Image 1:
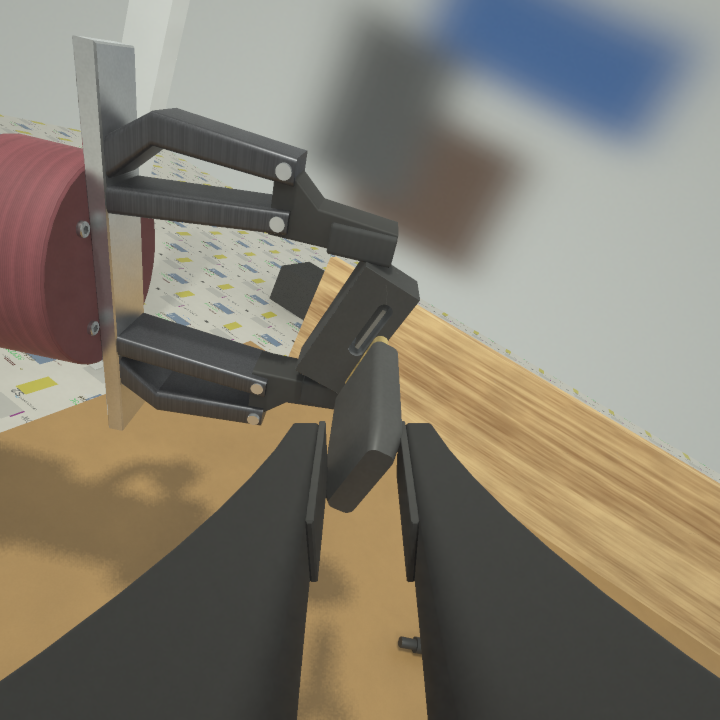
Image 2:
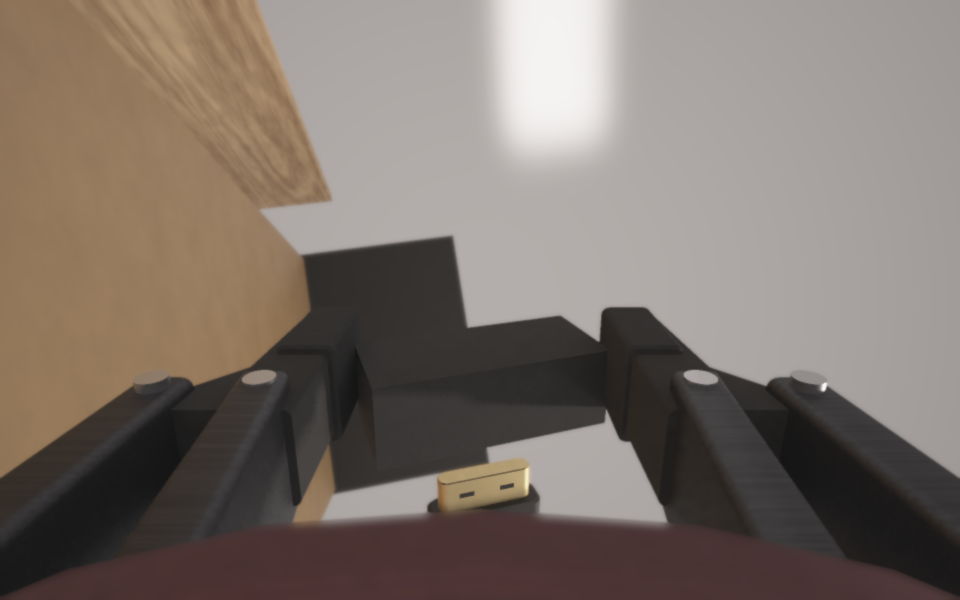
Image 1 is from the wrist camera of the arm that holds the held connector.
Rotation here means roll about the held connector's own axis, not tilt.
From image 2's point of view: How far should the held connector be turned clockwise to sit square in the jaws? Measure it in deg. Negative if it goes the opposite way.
30
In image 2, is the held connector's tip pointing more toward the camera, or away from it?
Toward
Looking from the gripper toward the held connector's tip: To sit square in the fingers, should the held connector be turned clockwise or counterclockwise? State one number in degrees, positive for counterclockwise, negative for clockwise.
30
